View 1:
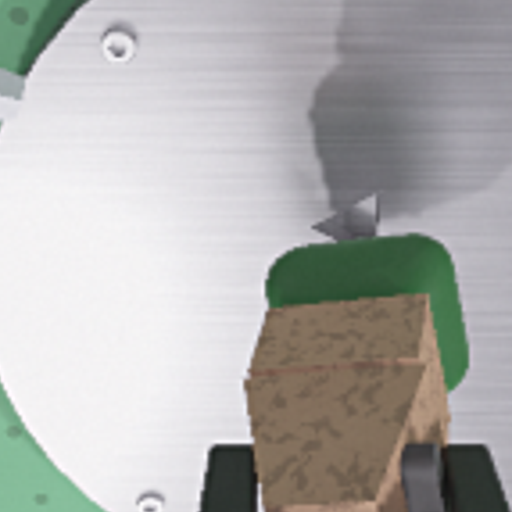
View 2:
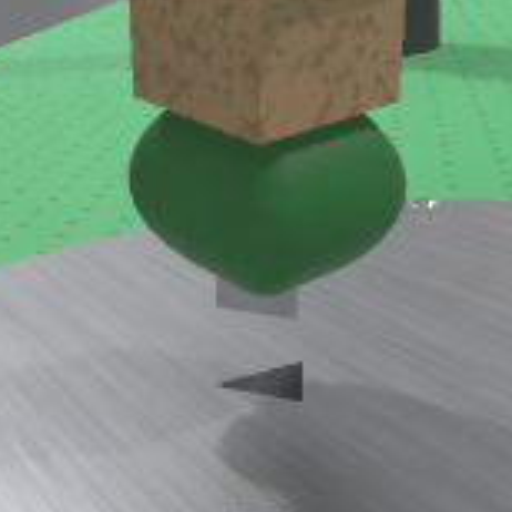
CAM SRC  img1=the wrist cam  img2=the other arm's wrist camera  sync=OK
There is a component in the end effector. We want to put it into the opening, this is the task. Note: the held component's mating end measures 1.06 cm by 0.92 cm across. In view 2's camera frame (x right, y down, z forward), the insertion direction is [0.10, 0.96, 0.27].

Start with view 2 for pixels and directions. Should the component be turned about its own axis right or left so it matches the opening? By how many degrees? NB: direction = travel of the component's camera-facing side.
Left, 13.3 degrees
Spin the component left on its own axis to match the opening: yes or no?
Yes
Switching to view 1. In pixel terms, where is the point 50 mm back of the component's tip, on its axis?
(338, 475)
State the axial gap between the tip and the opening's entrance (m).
0.0092 m
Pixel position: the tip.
(378, 264)
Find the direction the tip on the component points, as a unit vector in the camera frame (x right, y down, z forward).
[0.18, -0.53, 0.83]
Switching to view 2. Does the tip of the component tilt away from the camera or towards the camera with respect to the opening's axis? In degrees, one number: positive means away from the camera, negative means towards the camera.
+9.3
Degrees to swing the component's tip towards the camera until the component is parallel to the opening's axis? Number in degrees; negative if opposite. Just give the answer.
+9.3
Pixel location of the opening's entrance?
(271, 382)
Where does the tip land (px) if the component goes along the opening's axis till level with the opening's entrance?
(270, 371)
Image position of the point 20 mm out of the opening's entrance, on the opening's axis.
(258, 226)
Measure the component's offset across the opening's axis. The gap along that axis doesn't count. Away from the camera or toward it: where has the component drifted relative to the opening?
Away from it
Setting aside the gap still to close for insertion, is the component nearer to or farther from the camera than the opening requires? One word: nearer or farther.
farther
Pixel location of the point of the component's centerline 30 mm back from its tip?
(264, 68)
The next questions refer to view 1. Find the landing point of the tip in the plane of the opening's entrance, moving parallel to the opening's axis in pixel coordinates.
(374, 234)
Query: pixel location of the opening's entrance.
(355, 227)
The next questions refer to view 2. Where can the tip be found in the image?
(264, 303)
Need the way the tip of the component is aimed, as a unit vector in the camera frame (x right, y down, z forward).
[0.04, 0.90, 0.43]
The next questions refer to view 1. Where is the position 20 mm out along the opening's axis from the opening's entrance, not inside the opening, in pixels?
(363, 294)
